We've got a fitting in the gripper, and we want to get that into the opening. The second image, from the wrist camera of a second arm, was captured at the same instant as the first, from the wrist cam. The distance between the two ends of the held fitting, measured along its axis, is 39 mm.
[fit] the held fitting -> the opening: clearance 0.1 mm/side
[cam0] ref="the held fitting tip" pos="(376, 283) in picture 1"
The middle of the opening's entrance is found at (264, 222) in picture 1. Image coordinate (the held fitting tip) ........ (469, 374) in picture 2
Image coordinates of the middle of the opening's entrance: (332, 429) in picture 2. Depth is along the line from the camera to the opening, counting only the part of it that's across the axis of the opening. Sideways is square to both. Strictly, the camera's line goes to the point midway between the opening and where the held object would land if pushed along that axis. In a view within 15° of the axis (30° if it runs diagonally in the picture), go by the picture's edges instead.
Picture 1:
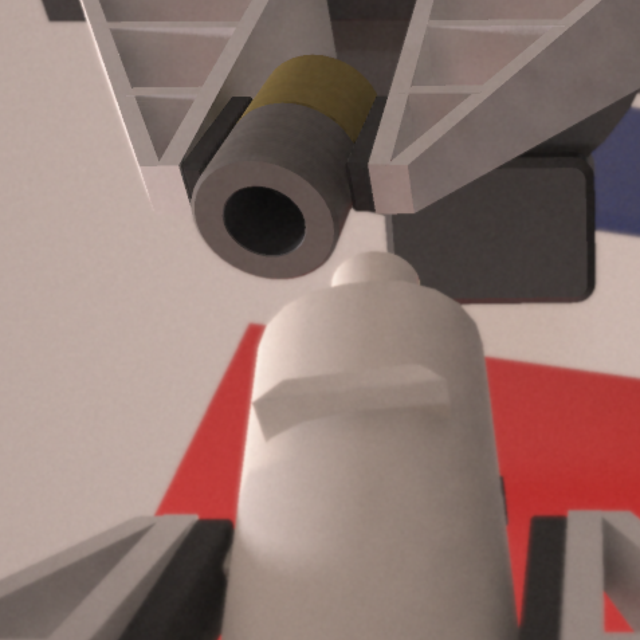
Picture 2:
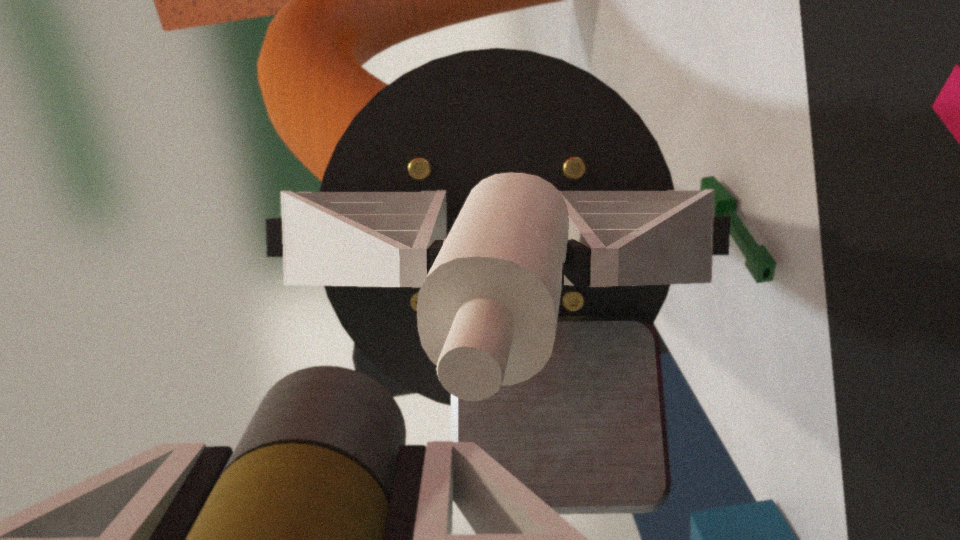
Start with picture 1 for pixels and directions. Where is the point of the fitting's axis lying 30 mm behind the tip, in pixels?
(377, 609)
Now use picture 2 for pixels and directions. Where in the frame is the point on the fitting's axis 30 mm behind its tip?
(507, 252)
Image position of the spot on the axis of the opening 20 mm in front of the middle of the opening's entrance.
(366, 330)
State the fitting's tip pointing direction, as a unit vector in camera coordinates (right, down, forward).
[-0.16, 0.43, -0.89]
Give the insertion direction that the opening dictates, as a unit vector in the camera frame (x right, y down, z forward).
[0.00, 0.35, -0.94]
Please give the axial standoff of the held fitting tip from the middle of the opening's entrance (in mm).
10.2 mm
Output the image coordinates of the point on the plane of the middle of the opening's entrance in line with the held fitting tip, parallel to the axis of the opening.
(467, 431)
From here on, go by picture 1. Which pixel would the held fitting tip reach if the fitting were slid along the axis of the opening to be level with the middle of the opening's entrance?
(396, 218)
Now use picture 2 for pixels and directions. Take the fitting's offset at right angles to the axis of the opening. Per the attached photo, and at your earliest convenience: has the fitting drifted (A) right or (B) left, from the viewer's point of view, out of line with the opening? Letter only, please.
A
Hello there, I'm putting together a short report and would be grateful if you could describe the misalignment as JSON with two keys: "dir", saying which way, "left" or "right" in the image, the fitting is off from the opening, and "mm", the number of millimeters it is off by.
{"dir": "right", "mm": 11.6}
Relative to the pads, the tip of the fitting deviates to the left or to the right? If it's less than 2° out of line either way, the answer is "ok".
left
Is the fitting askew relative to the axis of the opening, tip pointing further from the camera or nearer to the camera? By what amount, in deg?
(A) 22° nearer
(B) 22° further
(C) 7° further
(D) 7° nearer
C
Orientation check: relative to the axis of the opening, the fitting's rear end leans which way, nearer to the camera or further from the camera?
nearer
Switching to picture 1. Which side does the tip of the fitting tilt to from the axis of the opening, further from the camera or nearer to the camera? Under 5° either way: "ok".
ok
